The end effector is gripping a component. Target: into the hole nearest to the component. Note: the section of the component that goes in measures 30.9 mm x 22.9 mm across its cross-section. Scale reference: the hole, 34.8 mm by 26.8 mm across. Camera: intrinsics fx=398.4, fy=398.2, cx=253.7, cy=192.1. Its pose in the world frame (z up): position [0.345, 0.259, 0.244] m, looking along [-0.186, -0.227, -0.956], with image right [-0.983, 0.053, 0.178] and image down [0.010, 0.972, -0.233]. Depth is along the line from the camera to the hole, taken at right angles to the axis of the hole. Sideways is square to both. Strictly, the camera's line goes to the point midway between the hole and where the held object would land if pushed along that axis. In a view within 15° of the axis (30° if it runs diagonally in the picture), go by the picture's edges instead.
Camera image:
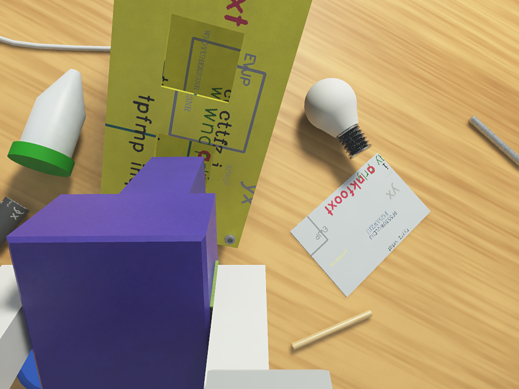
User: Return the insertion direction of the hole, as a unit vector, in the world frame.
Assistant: [-0.16, -0.69, -0.70]

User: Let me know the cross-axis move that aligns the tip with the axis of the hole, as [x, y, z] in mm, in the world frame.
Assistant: [2.3, -0.6, 0.0]

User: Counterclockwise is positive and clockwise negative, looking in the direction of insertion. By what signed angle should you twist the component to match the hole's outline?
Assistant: -14°

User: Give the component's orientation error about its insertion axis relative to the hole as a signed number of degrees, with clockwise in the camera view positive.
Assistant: -14°

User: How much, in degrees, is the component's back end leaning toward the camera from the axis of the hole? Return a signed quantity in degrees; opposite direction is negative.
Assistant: 11

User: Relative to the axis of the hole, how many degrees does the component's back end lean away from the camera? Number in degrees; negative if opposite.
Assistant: -11

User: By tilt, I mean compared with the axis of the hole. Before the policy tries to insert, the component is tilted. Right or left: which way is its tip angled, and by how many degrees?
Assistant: Right, 3 degrees

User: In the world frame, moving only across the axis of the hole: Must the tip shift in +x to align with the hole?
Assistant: Yes
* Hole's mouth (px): (180, 172)
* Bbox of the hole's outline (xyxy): [148, 133, 214, 207]
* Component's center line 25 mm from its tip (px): (170, 209)
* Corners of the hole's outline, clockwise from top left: (157, 133), (214, 147), (201, 207), (148, 196)
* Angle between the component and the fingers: 11°
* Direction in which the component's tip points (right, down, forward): [-0.02, -0.34, 0.94]
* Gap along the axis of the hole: 14.9 mm
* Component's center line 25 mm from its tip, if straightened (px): (170, 220)
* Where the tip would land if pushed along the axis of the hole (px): (185, 173)
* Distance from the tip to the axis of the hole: 2.4 mm
